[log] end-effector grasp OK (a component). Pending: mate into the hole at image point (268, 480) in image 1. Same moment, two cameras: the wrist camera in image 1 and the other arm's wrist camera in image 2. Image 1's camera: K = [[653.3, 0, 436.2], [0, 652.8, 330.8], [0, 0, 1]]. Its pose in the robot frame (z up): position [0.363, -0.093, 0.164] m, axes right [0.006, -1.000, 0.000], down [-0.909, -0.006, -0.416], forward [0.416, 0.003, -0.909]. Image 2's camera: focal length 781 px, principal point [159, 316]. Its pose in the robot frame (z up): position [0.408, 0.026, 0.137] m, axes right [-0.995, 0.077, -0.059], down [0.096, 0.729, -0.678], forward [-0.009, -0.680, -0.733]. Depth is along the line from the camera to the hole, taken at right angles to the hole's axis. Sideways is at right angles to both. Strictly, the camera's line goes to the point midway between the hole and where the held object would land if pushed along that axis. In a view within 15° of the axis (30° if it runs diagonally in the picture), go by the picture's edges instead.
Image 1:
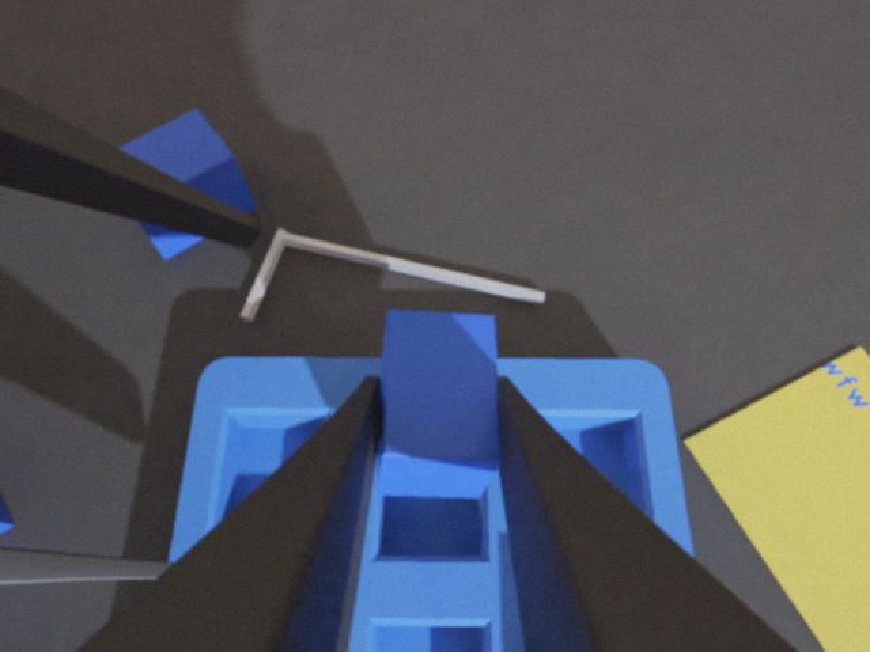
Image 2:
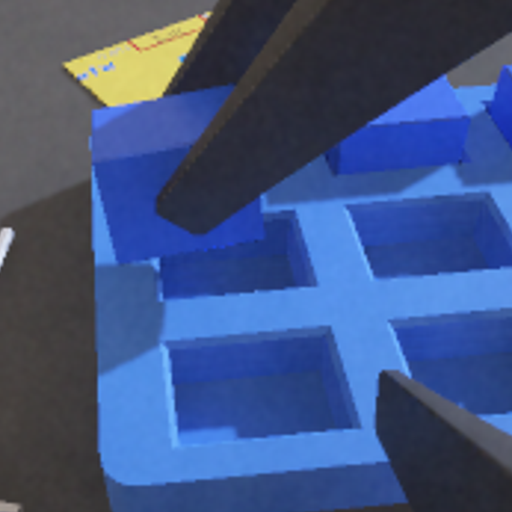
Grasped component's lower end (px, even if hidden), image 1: [428, 428]
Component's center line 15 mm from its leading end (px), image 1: [436, 398]
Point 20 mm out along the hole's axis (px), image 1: [243, 457]
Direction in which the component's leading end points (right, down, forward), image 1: [-0.12, 0.50, 0.86]
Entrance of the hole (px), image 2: [256, 383]
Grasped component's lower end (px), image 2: [186, 224]
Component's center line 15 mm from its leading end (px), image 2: [174, 157]
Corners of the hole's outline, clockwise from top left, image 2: [168, 345], [325, 330], [353, 424], [178, 441]
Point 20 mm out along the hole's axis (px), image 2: [260, 305]
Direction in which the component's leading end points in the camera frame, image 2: [0.16, 0.75, 0.65]
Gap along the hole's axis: 9.4 mm
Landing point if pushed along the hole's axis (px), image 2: [187, 259]
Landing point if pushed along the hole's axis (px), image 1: [428, 440]
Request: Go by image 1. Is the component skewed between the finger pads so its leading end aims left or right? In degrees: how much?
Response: 7 degrees left
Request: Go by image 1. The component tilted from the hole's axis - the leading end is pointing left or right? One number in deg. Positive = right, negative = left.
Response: -9
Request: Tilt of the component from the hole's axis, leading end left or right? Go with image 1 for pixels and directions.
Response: Left
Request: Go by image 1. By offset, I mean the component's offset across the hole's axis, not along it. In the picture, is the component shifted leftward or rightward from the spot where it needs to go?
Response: It's shifted rightward.
